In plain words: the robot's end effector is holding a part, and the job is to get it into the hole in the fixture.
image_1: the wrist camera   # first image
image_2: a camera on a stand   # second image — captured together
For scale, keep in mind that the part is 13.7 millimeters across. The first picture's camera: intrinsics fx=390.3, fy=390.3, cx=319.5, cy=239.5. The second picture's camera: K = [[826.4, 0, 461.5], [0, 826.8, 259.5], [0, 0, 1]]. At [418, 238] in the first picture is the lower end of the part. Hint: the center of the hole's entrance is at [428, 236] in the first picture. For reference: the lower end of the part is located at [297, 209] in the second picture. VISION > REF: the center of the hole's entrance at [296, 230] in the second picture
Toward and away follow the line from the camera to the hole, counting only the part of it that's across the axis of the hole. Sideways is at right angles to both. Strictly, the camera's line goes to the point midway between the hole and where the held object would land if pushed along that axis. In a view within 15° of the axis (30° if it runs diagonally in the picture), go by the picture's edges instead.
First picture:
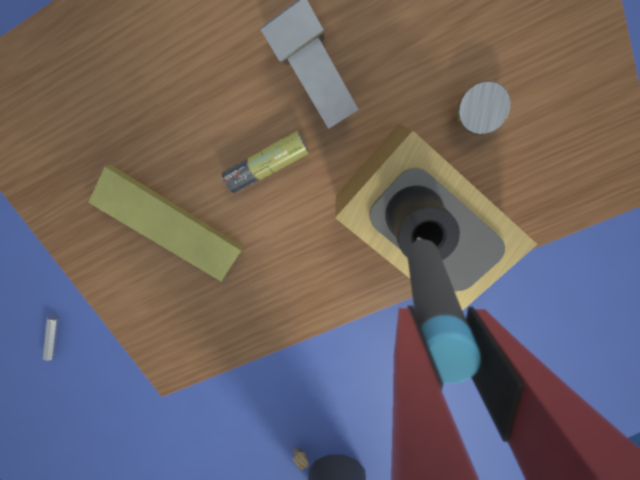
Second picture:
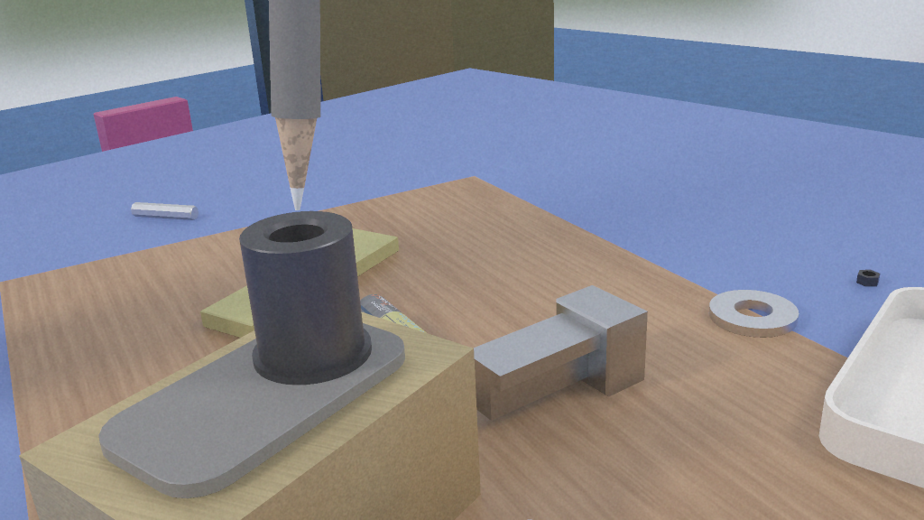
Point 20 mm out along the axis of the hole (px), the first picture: [437, 251]
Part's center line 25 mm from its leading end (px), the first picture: [422, 253]
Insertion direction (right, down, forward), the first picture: [0.04, -0.35, 0.93]
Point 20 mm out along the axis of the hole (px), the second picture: [286, 163]
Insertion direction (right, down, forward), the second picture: [0.05, 0.91, 0.40]
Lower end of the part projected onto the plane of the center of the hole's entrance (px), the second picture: [299, 222]
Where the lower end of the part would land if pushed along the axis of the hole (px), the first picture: [417, 236]
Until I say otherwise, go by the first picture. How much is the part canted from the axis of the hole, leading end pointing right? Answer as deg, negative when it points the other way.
3
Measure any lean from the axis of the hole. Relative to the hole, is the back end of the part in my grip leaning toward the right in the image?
No
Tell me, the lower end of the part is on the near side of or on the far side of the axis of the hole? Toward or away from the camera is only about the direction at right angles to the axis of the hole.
Near side
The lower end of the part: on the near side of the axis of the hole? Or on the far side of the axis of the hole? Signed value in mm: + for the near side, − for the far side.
3
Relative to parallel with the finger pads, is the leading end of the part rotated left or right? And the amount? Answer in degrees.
Right, 10°
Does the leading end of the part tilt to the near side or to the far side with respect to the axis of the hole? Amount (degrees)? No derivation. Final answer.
Far side, 9°
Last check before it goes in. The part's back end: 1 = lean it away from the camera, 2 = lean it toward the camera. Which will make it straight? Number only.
1
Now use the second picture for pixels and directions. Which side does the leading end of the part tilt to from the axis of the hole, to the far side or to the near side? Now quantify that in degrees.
Near side, 6°
